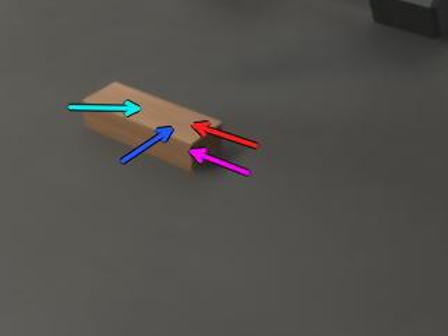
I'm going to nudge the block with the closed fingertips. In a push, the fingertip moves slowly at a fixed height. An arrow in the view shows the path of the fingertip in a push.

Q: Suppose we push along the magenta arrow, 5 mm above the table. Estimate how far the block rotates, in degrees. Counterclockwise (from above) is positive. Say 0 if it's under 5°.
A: 0
